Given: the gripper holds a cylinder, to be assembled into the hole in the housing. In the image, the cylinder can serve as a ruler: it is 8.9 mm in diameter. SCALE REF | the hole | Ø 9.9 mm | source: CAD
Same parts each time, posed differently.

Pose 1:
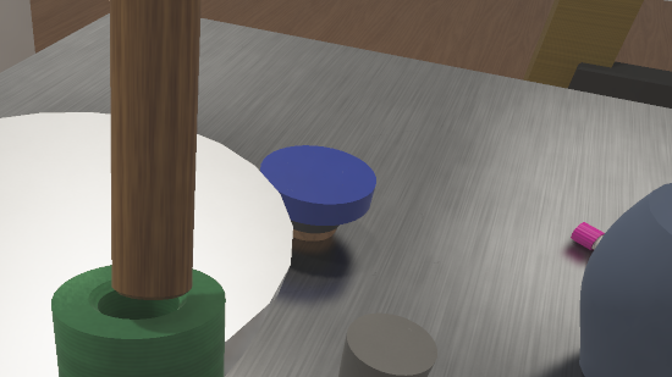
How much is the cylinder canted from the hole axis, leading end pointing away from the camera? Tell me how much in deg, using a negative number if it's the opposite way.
-9
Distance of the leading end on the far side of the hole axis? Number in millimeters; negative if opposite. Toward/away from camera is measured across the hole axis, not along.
-5
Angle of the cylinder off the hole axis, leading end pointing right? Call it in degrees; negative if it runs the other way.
-3

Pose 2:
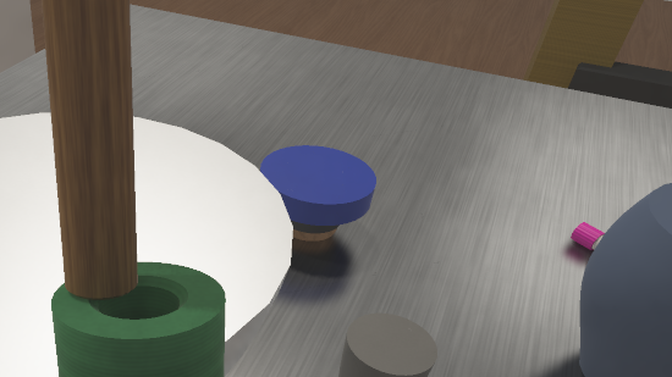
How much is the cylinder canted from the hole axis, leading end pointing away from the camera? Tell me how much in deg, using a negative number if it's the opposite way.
-1
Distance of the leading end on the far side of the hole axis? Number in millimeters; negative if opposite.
3
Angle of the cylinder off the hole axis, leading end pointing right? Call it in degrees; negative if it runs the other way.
-1

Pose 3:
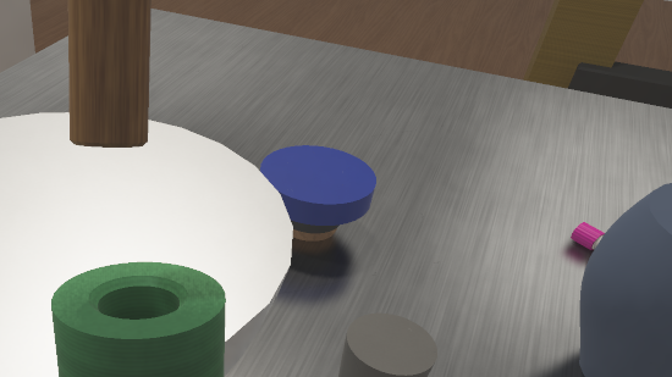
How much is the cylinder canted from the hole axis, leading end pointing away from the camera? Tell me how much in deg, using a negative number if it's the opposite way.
-9
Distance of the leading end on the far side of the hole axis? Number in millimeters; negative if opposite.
5
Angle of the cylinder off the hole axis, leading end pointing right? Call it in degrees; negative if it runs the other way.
-4

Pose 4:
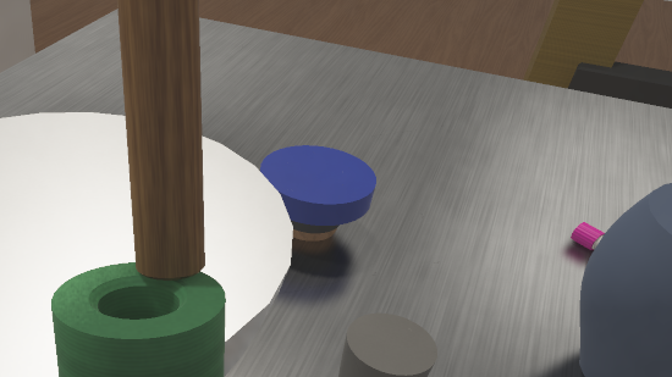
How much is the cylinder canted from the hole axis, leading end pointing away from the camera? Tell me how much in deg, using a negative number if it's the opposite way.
-3
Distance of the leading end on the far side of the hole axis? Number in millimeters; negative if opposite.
7
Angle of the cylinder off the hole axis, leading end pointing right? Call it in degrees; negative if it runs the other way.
1

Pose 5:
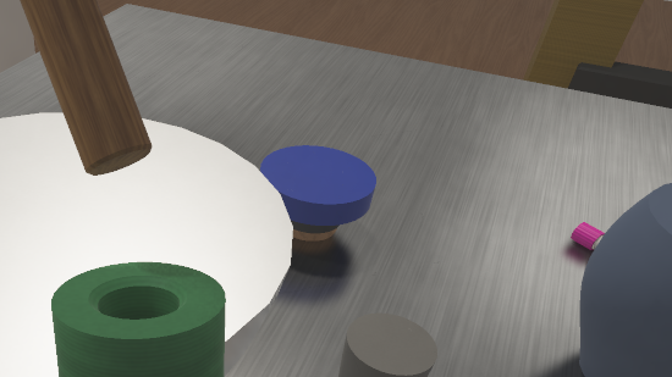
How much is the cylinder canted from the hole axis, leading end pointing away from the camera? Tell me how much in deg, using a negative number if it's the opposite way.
-26
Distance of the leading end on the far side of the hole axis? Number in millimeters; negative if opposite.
11
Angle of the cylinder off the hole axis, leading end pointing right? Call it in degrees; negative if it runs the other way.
18

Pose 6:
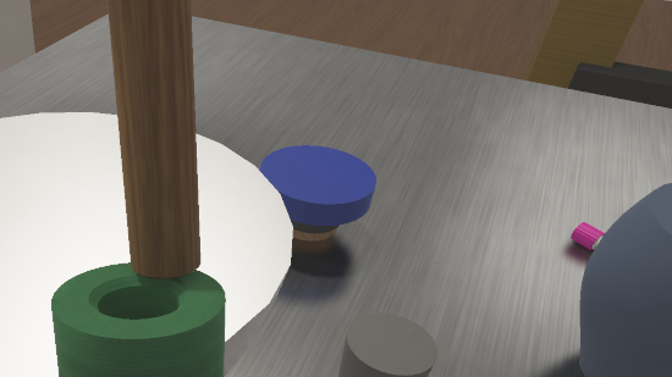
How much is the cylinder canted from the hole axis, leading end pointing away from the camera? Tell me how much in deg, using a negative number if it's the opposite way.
-1
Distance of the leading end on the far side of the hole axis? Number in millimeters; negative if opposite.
6
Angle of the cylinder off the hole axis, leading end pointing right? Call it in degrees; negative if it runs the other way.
2

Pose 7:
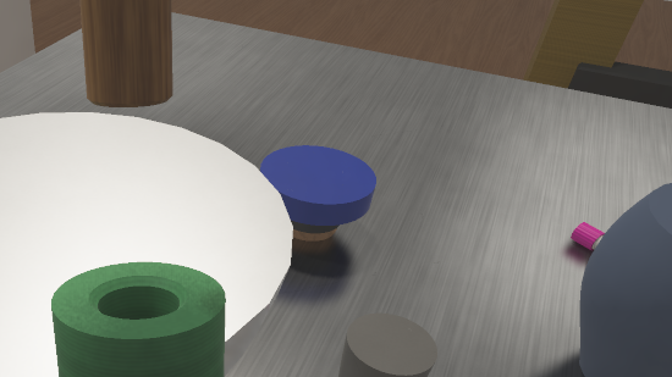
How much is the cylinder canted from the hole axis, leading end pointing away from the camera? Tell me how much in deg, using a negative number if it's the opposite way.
0
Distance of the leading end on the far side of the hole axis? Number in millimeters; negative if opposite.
0
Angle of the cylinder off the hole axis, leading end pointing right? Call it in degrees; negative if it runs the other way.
0

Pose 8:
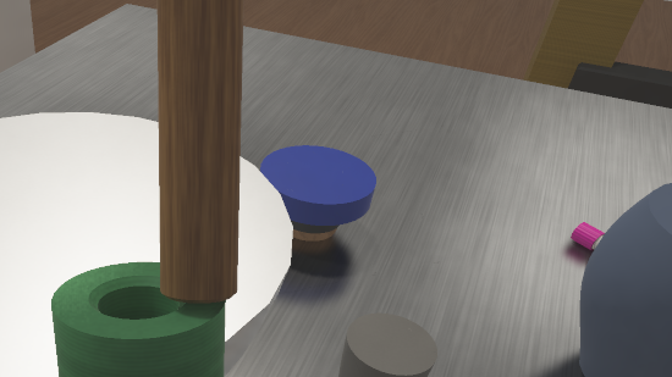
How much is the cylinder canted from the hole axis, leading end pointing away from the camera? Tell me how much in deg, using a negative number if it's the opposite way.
-11
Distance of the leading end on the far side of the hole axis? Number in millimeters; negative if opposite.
-2
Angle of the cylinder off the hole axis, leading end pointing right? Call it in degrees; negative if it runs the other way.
-1
